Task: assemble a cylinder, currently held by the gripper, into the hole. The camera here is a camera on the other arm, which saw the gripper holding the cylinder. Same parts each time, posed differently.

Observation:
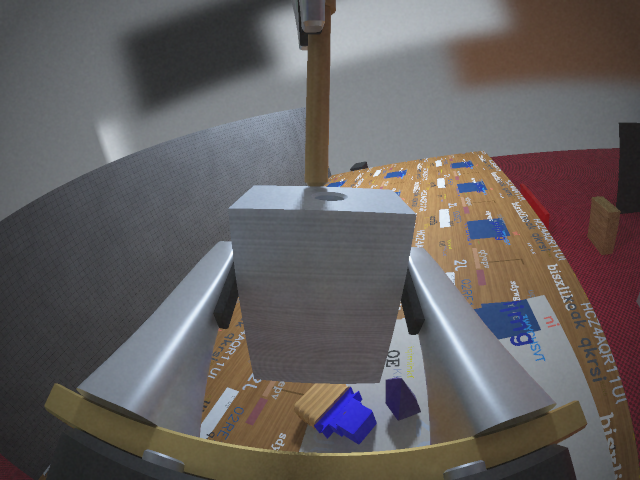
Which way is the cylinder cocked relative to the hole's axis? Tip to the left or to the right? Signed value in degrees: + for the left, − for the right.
0
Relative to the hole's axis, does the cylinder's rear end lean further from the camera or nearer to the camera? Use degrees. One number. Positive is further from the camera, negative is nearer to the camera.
+8
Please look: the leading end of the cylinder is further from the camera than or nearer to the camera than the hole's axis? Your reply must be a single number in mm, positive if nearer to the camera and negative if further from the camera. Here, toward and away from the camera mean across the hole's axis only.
-9
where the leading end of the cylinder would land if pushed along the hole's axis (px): [316, 187]

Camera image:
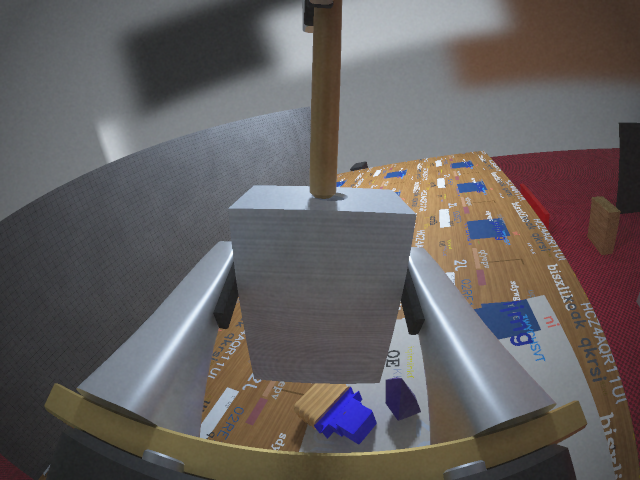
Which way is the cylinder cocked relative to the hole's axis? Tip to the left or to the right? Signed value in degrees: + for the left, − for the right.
0
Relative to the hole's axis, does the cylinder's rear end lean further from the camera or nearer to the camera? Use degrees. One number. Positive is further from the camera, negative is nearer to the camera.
0
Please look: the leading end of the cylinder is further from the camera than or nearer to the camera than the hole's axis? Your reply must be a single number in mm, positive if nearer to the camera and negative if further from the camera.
+1
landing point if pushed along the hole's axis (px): [322, 197]

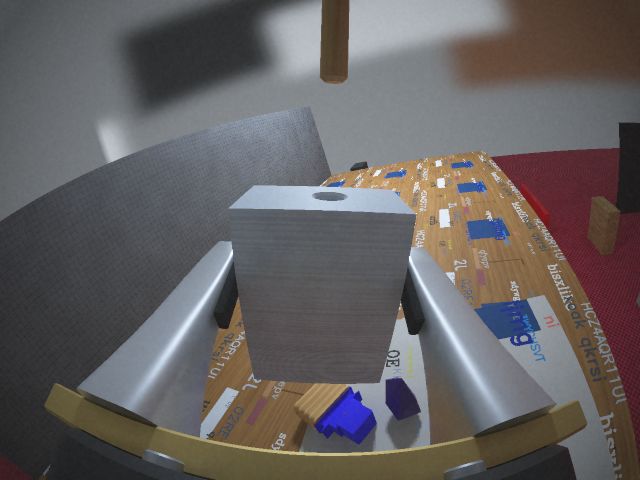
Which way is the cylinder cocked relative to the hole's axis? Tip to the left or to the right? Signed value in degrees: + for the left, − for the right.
0
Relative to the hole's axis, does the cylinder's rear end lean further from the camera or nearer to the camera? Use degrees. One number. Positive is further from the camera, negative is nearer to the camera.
0
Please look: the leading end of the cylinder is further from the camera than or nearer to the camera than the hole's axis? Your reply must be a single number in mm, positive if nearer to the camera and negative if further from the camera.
0
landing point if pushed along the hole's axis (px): [329, 196]

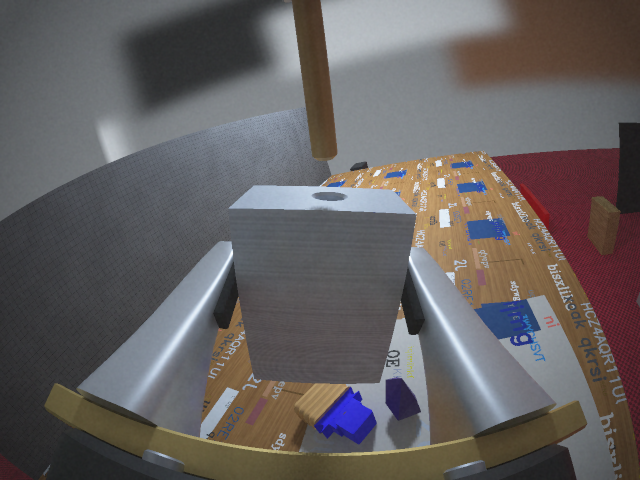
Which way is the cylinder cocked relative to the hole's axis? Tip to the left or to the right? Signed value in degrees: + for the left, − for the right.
-8
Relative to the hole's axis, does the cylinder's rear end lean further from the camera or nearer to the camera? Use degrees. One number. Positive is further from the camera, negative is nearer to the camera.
-10
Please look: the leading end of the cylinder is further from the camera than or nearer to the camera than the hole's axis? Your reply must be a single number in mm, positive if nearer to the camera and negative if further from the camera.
-4
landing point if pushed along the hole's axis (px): [324, 192]

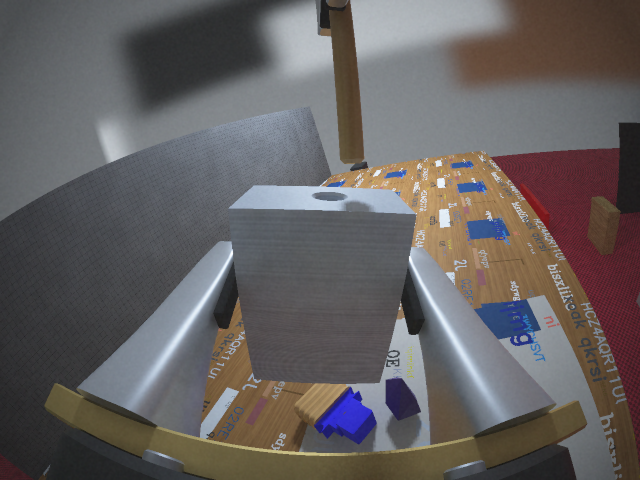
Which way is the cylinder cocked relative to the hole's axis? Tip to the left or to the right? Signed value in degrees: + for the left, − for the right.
-6
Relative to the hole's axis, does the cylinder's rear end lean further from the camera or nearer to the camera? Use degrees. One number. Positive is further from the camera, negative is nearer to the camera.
+9
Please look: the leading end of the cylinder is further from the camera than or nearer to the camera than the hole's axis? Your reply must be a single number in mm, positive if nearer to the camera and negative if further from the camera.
-7
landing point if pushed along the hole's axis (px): [350, 190]

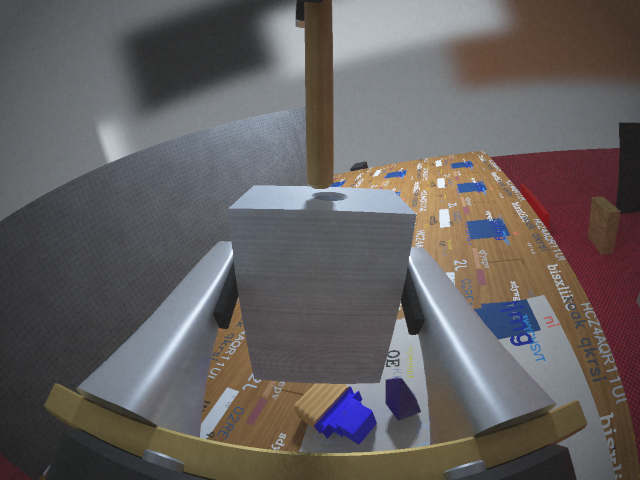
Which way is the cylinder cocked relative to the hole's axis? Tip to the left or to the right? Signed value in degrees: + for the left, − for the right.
-2
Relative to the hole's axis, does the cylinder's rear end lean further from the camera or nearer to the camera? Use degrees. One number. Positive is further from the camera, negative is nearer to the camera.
0
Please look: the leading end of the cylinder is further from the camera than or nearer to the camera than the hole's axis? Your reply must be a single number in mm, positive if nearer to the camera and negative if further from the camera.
0
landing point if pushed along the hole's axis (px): [320, 196]

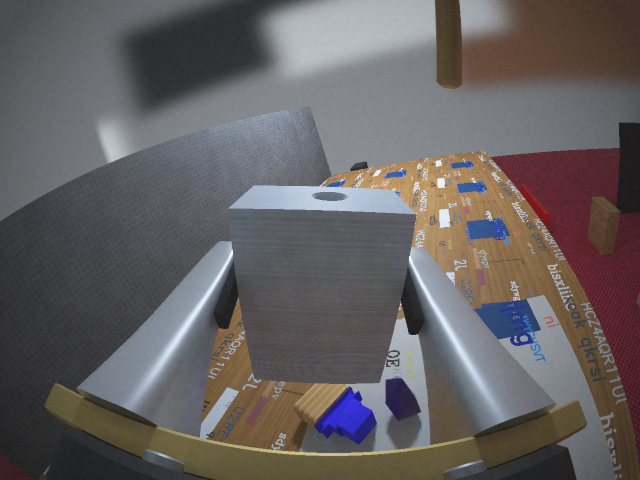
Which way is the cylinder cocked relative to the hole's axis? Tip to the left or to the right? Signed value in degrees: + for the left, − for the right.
0
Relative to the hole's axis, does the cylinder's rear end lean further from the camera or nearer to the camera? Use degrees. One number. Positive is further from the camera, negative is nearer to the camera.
+2
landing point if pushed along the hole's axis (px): [437, 204]

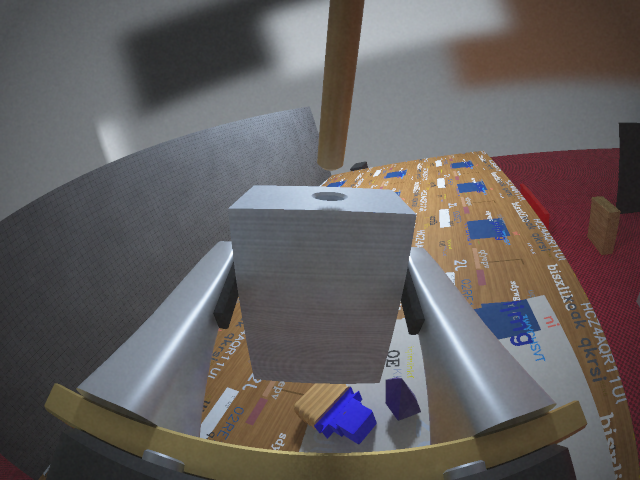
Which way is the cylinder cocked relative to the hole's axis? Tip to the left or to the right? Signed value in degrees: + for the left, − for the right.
+3
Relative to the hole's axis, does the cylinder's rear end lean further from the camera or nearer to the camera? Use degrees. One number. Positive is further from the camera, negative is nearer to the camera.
-24
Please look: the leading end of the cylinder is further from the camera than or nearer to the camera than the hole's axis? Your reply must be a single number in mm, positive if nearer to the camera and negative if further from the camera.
-2
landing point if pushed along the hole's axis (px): [328, 194]
